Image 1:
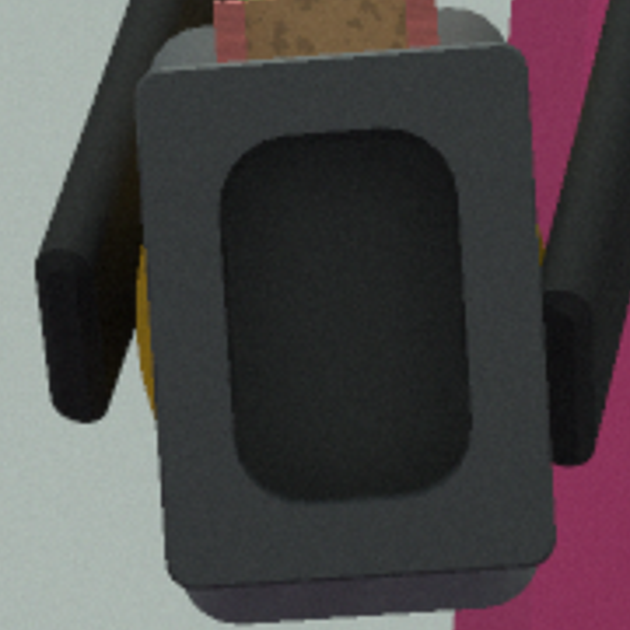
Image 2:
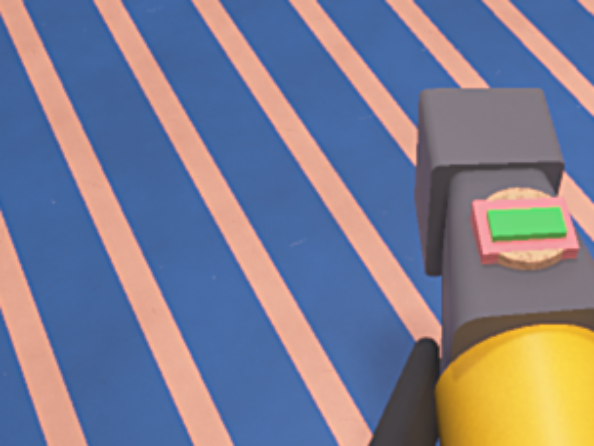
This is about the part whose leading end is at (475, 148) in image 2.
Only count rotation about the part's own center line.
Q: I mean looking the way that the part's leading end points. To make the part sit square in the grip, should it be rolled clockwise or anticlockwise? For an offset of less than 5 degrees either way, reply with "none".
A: Anticlockwise

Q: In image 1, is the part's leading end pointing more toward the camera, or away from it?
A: Toward

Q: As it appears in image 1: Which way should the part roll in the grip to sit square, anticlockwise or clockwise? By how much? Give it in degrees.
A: 9 degrees clockwise

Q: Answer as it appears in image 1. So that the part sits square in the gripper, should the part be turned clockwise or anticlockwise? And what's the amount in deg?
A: 9 degrees clockwise

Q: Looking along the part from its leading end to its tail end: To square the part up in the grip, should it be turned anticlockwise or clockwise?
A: Clockwise
